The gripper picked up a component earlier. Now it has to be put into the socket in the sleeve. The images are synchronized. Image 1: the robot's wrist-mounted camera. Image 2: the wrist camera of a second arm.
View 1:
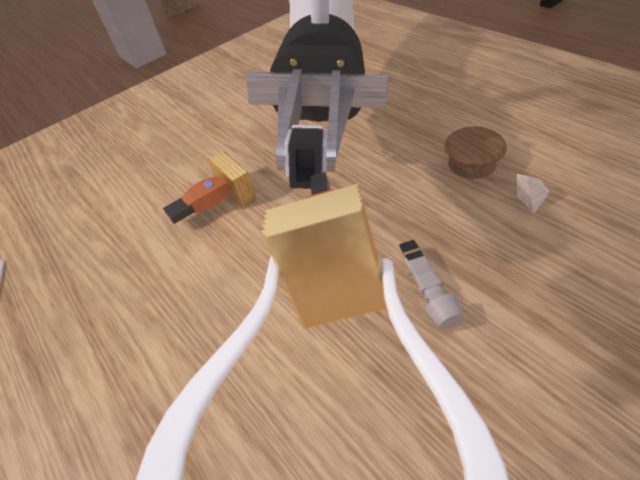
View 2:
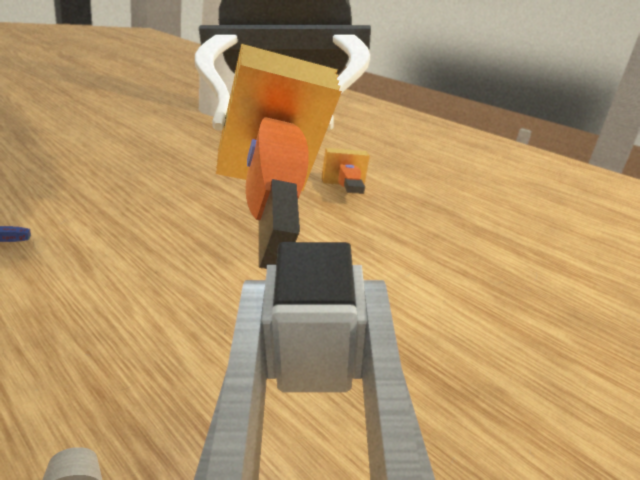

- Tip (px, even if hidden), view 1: (323, 188)
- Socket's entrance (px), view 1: (305, 166)
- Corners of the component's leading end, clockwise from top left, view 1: (311, 176), (325, 171), (334, 200), (320, 204)
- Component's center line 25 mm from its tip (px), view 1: (325, 210)
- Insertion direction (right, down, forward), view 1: [0.04, -0.61, 0.79]
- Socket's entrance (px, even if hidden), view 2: (314, 283)
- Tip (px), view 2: (278, 251)
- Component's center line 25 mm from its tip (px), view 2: (276, 193)
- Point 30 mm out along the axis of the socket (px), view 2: (314, 213)
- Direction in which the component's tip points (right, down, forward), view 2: [0.07, 0.72, -0.69]
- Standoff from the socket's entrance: 16.3 mm
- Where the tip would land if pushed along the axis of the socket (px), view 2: (275, 292)
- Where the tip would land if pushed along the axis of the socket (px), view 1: (324, 172)
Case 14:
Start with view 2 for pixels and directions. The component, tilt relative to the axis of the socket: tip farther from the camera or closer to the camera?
Farther
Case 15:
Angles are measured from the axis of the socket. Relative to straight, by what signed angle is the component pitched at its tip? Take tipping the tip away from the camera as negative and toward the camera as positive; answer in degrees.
-7°
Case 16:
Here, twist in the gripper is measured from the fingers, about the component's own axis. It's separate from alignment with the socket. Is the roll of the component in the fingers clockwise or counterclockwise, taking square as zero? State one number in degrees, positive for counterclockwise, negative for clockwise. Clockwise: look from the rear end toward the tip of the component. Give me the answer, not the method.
18
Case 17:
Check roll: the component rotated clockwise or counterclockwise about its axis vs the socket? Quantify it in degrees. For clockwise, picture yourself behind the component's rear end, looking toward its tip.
18° counterclockwise
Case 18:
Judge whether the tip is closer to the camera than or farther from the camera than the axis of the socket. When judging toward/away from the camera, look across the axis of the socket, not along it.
Farther
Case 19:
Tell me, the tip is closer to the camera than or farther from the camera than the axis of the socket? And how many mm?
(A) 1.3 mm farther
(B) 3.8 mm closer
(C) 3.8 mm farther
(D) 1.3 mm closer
C
